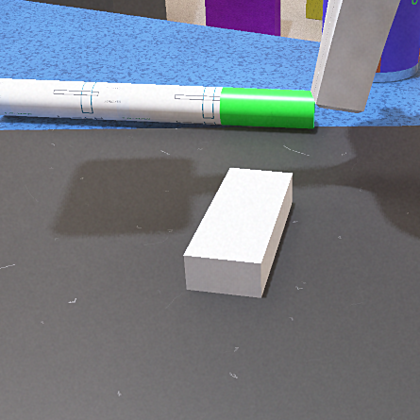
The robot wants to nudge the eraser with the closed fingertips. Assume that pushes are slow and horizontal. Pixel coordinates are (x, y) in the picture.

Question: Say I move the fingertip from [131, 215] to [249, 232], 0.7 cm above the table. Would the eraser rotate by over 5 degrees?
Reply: Yes.
